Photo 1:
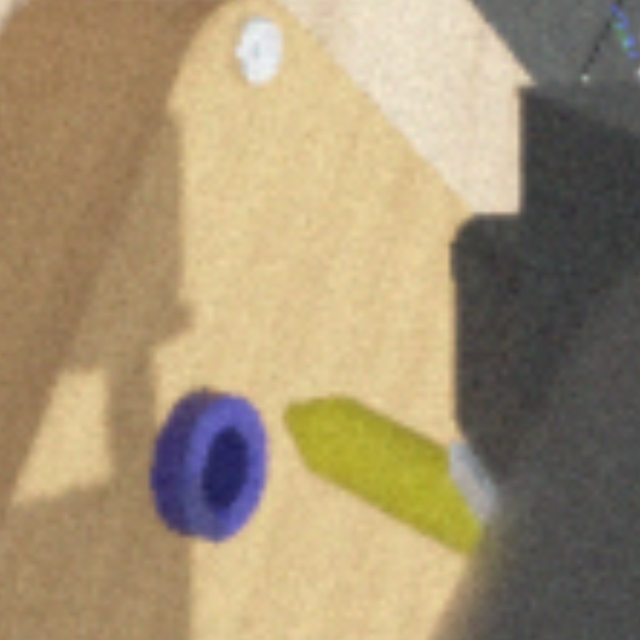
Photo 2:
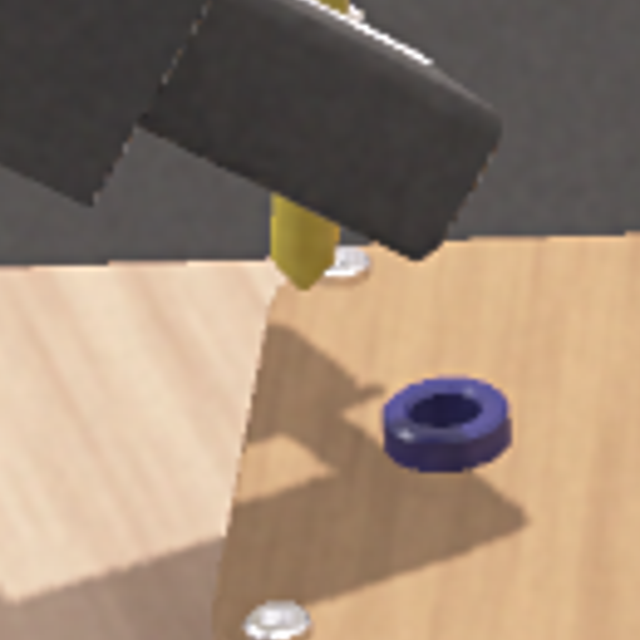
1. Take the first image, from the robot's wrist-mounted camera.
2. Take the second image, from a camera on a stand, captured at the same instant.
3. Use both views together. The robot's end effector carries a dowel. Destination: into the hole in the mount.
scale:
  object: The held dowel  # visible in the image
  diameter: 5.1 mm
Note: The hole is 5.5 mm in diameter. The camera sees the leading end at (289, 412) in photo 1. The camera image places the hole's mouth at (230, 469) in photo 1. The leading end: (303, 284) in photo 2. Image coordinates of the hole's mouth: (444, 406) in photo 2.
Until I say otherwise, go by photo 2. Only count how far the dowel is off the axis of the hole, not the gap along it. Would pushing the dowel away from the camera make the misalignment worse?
Yes

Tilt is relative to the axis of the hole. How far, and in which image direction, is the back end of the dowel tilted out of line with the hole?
6° to the right

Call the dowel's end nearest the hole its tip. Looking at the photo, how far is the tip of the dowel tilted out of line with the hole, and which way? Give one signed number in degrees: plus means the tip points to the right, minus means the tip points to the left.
-6°

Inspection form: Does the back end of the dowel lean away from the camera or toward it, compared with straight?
The back end leans 14° toward the camera.

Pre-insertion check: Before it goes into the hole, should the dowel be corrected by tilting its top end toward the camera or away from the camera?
Its top end should be tilted 14° away from the camera.

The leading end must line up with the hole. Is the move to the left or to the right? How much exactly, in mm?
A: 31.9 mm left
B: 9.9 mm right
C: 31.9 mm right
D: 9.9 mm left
B
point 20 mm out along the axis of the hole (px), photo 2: (424, 175)
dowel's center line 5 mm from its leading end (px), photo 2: (304, 235)
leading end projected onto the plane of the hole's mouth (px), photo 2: (314, 398)
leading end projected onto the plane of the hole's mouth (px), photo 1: (161, 384)

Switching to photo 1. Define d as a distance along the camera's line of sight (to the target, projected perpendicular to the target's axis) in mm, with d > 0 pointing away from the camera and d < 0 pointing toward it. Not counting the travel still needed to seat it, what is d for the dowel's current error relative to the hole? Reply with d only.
-9.5

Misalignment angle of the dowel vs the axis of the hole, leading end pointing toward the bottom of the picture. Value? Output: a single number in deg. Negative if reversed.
-14

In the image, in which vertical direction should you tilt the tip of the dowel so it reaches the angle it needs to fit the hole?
Down
